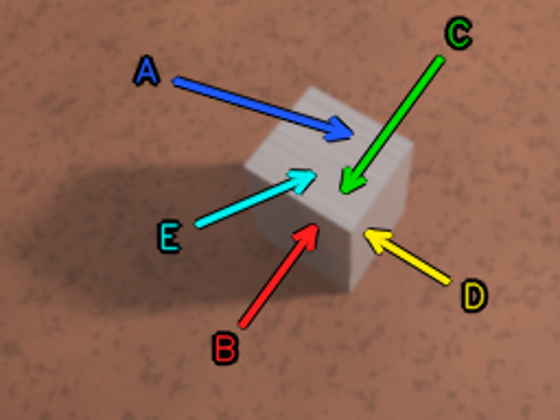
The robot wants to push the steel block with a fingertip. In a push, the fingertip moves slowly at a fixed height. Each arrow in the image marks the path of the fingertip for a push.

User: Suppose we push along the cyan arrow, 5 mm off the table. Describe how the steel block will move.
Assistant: It slides, and turns clockwise by about 35° (seen from above).
